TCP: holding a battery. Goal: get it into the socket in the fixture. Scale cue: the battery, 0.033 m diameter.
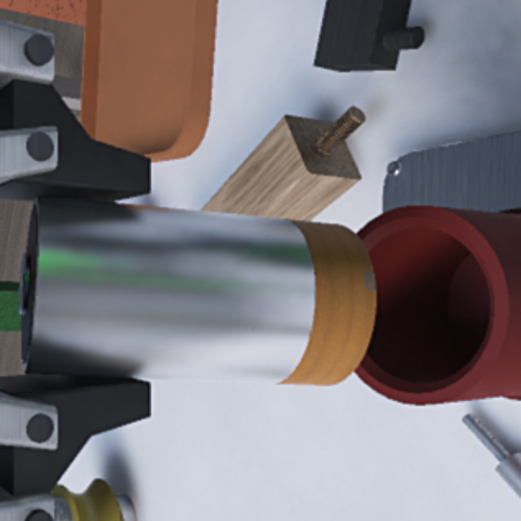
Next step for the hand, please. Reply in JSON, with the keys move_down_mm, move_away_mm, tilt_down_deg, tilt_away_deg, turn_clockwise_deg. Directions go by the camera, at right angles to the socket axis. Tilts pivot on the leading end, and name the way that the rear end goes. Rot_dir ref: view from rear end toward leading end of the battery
{"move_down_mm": 0.2, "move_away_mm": -3.3, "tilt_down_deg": 4, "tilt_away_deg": -16, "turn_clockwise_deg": 0}

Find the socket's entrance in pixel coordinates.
[406, 304]

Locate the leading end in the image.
[327, 304]

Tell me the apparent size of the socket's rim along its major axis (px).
157 px

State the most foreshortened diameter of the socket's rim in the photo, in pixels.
138 px

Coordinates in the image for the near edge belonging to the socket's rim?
[484, 304]

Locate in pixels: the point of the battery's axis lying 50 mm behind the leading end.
[86, 288]

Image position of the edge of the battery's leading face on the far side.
[288, 306]

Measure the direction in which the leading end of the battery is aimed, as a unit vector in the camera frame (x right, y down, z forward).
[0.98, 0.07, 0.19]

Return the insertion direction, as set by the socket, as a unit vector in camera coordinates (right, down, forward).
[0.89, 0.01, 0.45]

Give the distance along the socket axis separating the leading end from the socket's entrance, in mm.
19.5 mm

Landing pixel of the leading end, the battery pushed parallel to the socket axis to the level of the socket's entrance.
[393, 304]

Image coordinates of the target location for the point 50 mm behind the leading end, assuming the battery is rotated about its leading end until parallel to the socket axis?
[109, 306]
